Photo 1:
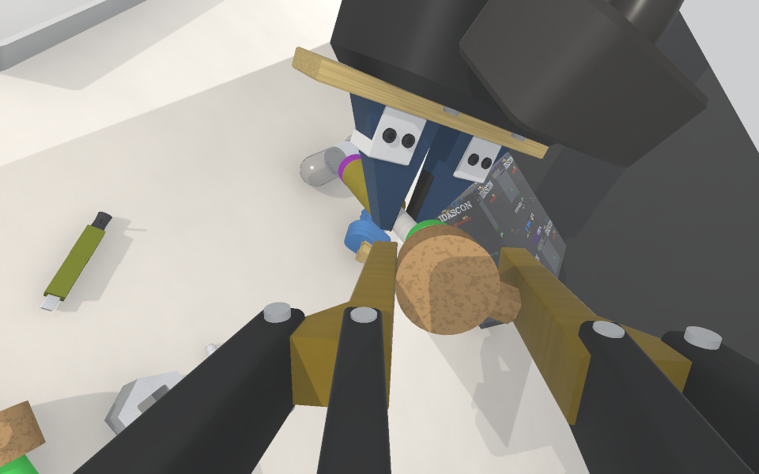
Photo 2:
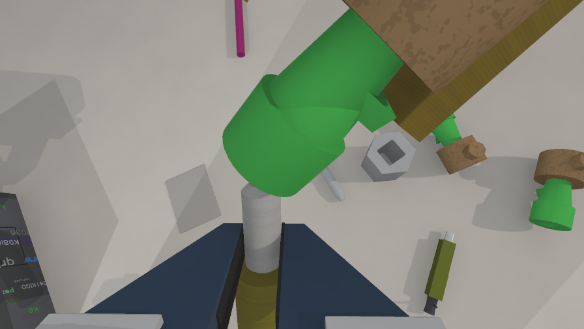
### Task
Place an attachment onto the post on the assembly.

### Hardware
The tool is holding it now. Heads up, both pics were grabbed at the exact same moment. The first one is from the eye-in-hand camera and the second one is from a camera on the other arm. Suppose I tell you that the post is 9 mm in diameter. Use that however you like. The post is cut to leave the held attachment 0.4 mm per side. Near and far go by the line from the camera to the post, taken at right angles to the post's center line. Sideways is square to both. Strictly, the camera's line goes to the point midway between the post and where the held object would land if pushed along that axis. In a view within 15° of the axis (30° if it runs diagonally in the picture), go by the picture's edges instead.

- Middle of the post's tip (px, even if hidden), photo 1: [419, 243]
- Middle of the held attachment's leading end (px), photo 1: [431, 246]
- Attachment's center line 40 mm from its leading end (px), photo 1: [443, 277]
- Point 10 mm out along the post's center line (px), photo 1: [434, 260]
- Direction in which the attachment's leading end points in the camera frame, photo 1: [0.06, -0.17, 0.98]
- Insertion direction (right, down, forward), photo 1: [-0.46, -0.58, 0.67]
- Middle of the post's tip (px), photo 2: [260, 182]
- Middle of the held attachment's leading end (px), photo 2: [264, 157]
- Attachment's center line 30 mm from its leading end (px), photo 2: [380, 32]
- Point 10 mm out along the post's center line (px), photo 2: [259, 139]
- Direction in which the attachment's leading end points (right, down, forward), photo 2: [-0.62, 0.61, 0.49]
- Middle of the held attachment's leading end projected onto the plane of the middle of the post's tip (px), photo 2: [265, 189]
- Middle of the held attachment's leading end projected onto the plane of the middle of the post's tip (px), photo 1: [420, 235]

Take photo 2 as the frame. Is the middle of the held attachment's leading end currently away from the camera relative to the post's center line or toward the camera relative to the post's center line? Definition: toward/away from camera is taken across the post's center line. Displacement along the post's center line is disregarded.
Toward

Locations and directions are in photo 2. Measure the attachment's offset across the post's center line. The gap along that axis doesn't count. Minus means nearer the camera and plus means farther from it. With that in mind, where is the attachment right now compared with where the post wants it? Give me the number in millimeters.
-4 mm

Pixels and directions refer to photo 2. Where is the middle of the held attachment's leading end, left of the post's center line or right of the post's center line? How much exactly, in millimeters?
Right, 1 mm

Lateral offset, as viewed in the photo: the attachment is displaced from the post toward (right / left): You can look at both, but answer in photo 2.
Right

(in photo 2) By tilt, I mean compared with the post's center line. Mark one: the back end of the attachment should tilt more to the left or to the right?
left

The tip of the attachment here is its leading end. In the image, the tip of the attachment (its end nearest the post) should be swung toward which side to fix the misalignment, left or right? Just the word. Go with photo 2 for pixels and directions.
right

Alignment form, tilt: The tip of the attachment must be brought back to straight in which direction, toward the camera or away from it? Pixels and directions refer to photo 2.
The tip must be brought back 25.0° toward the camera.

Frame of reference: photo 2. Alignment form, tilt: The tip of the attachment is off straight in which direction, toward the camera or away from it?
The tip is off straight by 25.0° away from the camera.

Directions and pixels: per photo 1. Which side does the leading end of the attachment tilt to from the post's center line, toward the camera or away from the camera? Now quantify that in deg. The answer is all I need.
Away, 42.7°

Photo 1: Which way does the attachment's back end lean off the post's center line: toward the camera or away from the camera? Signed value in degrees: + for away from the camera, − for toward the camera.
-42.7
